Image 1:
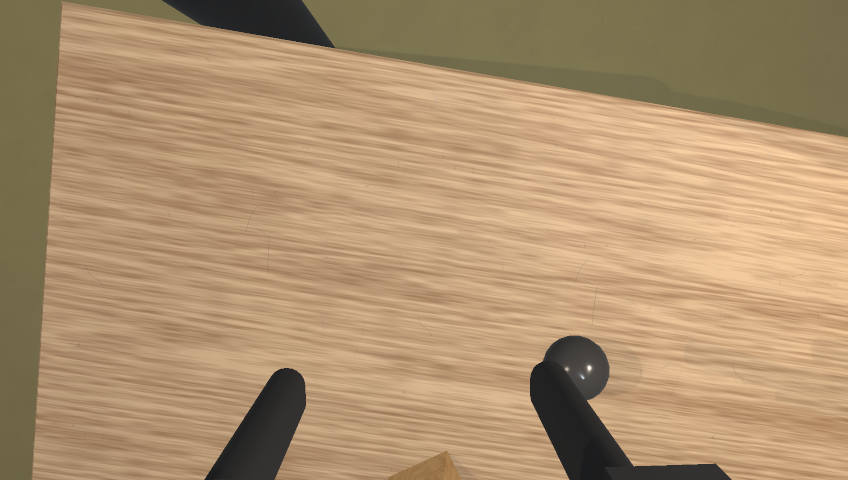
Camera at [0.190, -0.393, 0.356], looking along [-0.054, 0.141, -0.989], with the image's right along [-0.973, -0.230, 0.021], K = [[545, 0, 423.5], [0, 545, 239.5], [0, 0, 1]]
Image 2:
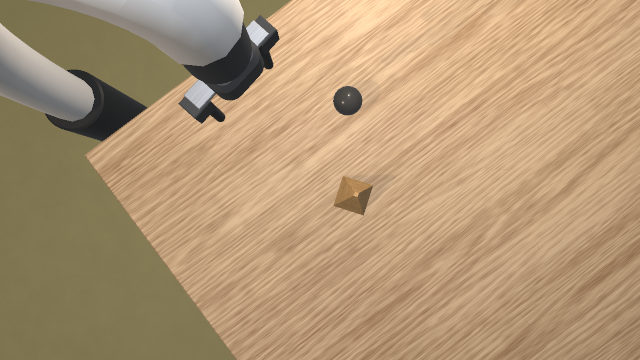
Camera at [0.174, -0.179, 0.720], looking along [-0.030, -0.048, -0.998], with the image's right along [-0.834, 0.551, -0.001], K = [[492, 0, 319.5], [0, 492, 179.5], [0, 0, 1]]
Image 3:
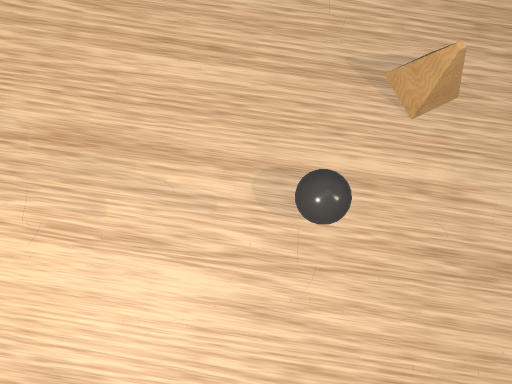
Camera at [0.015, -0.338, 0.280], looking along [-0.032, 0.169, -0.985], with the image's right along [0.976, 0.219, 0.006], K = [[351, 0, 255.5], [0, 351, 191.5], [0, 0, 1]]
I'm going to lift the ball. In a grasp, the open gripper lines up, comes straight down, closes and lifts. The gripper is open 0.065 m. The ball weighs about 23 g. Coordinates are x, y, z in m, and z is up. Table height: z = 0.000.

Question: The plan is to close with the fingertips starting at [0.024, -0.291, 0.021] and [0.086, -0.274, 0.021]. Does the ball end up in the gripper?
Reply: Yes.
